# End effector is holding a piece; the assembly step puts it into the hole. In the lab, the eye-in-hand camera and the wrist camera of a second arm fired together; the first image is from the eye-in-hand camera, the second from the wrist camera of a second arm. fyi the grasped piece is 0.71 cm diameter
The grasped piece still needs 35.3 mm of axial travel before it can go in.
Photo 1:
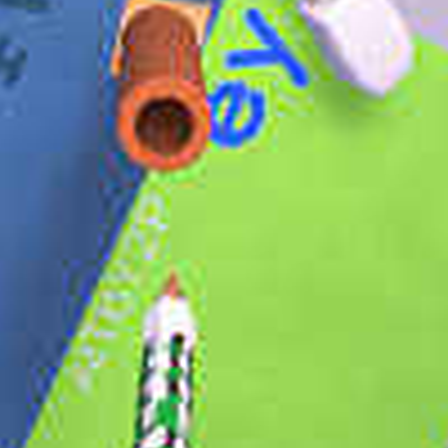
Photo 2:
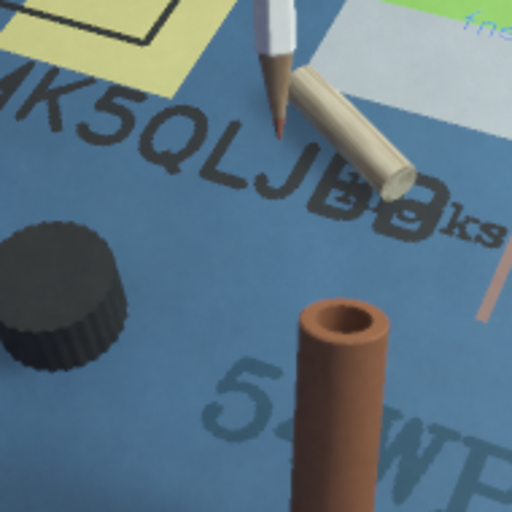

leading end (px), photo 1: [173, 273]
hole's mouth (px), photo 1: [164, 125]
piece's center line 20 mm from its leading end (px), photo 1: [169, 334]
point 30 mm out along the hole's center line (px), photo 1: [168, 177]
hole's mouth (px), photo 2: [344, 319]
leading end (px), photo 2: [279, 139]
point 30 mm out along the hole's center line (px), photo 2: [353, 168]
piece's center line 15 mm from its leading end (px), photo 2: [275, 53]
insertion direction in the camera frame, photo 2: [-0.03, 0.89, 0.45]
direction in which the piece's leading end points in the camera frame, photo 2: [0.05, 0.91, 0.40]
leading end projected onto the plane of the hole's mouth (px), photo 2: [272, 319]
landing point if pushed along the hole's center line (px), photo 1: [168, 200]
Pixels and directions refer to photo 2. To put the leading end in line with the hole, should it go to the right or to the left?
right
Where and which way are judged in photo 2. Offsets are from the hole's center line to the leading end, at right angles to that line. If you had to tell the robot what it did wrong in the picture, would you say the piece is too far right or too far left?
I'd say it's too far left.
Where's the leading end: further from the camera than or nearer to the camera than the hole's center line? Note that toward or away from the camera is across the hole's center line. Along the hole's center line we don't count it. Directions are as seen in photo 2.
nearer
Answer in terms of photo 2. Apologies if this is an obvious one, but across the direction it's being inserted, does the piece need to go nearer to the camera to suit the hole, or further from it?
further
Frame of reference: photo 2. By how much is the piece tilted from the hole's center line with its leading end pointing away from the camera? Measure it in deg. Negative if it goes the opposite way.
-2.8
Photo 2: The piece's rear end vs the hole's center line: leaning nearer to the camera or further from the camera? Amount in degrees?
2.8° further
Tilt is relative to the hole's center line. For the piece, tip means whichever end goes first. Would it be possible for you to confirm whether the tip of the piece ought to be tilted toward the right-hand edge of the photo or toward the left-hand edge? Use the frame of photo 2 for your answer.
It ought to be tilted toward the left-hand edge.
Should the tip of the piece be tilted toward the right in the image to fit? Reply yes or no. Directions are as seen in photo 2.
no
